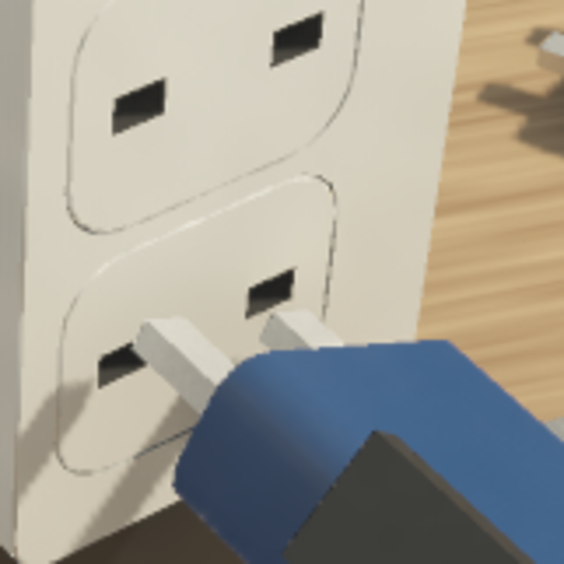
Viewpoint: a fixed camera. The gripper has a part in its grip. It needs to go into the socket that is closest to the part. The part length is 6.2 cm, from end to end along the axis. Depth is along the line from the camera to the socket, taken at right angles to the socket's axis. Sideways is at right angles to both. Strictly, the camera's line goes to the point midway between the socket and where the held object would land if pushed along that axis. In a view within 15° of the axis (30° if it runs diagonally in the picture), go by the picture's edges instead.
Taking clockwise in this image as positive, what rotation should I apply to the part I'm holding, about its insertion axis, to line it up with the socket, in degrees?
-24°
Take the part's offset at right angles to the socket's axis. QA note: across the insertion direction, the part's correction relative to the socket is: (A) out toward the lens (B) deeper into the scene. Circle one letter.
B
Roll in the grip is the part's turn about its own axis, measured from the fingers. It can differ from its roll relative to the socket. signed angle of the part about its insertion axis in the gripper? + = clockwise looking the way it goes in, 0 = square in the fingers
-14°
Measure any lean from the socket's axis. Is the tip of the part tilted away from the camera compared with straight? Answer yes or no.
no
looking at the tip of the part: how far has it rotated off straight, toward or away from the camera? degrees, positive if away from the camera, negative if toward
-4°
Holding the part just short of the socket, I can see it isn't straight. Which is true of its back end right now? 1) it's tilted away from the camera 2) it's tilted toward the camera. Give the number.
1
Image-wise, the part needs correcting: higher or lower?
Lower
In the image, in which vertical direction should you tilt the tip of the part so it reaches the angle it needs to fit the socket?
Down
